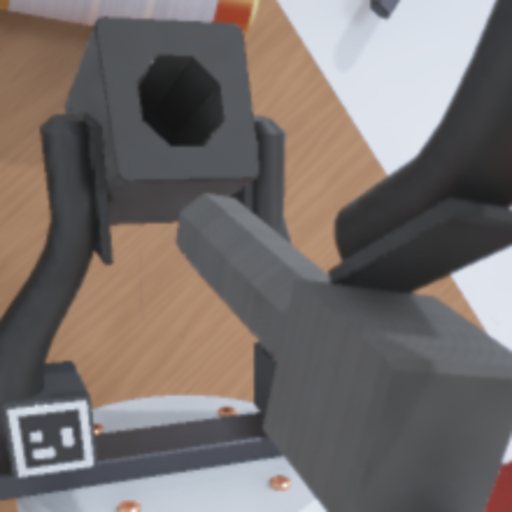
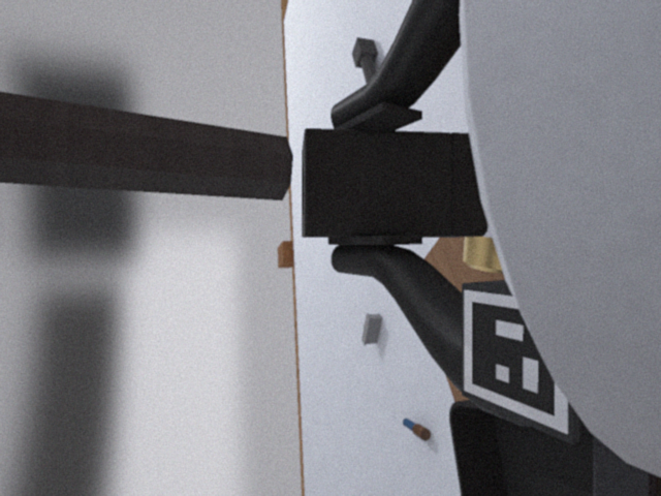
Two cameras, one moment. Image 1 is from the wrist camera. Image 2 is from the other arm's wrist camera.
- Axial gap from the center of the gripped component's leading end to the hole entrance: 5.7 mm
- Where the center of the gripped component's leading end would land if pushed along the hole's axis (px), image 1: (204, 238)

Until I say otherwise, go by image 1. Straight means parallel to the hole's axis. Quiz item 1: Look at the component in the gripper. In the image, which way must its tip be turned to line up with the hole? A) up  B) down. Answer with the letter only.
B

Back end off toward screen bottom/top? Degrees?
Toward screen bottom, 24°
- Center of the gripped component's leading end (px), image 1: (213, 233)
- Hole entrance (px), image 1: (181, 101)
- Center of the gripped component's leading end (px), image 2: (279, 168)
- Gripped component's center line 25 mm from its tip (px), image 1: (261, 279)
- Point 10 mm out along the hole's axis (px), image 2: (265, 188)
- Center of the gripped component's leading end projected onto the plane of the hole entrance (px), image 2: (306, 169)
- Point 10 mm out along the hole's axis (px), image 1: (195, 83)

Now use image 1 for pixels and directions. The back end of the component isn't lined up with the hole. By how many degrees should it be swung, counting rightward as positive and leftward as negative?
-3°

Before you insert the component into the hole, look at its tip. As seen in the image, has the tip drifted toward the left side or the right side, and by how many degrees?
The left side, 3 degrees

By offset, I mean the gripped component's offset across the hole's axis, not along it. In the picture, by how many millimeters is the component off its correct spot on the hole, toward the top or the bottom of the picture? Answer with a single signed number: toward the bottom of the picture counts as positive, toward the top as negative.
+22.9 mm

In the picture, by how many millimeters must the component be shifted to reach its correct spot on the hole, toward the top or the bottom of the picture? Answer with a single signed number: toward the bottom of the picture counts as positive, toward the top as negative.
-22.9 mm
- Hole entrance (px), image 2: (302, 189)

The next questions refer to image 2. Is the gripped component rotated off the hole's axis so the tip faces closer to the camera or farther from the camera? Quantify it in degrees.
24° farther

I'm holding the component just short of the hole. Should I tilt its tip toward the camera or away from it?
Toward the camera.
